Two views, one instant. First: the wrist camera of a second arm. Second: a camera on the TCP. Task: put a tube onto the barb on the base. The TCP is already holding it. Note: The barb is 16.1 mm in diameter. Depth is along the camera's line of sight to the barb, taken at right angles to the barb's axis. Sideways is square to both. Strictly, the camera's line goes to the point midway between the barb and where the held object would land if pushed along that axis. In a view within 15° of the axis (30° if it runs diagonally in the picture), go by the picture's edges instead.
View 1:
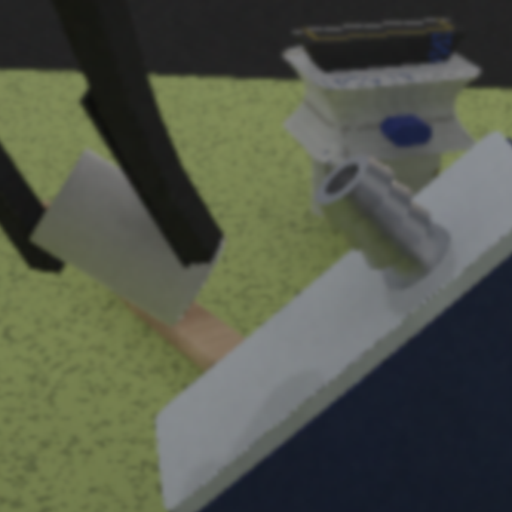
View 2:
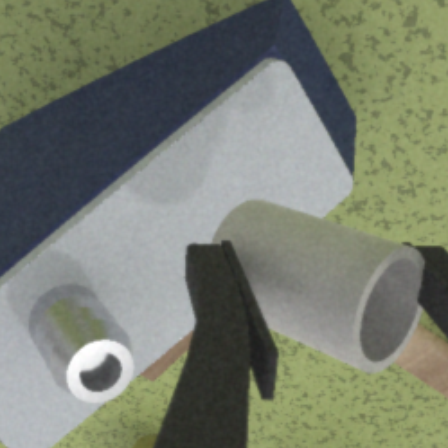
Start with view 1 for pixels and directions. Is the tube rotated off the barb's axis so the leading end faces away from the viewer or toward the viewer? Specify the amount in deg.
toward, 14°

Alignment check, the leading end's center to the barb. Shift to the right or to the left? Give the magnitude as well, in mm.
right, 32.7 mm

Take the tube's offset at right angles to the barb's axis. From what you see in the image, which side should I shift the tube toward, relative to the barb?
The right

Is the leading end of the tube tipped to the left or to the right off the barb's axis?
right

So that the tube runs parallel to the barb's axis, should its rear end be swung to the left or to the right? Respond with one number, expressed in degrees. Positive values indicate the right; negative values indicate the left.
13
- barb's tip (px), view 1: (342, 179)
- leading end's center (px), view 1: (198, 281)
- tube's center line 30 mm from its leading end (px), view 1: (62, 196)
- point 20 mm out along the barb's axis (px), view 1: (272, 104)
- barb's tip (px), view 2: (100, 372)
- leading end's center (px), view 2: (246, 254)
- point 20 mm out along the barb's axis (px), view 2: (139, 429)
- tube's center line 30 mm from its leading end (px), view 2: (386, 308)
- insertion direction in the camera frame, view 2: [-0.30, -0.36, 0.88]
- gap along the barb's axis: 3.8 mm
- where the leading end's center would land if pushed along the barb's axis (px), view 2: (236, 247)
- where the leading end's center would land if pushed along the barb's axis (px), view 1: (212, 294)
